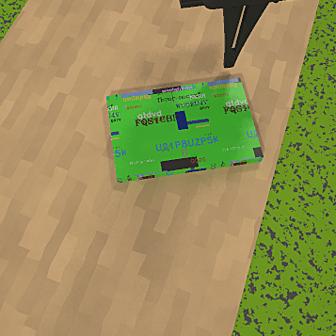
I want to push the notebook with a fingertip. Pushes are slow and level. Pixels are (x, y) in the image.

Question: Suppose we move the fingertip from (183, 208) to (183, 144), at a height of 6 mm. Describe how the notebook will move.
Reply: It slides along with almost no turn.
